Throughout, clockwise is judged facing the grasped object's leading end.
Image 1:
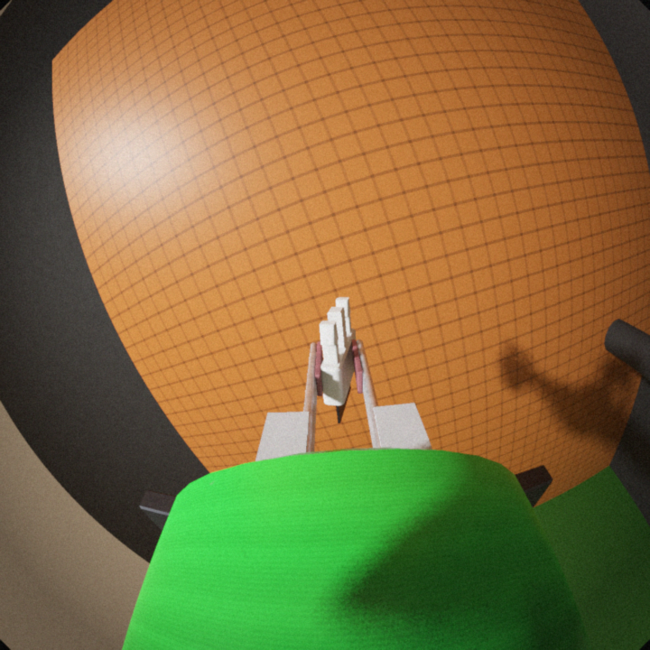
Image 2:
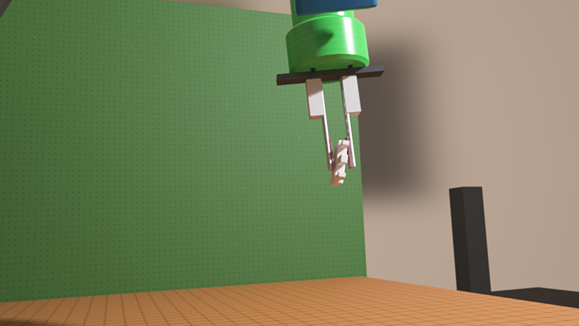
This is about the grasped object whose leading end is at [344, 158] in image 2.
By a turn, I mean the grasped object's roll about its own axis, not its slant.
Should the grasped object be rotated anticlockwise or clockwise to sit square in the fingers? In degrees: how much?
anticlockwise, 14°
